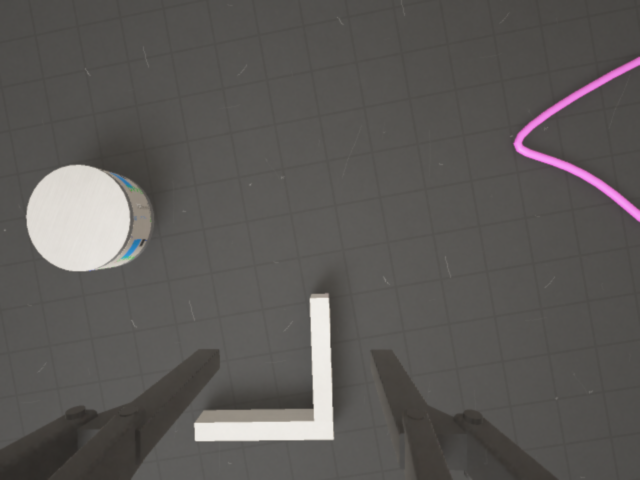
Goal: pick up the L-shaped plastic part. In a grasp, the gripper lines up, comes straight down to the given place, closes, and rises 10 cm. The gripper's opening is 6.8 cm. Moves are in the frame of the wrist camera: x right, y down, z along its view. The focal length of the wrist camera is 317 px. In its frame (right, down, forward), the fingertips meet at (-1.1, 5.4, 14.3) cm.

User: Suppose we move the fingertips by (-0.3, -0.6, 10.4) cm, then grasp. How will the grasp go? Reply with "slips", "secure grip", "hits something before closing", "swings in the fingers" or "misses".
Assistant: misses
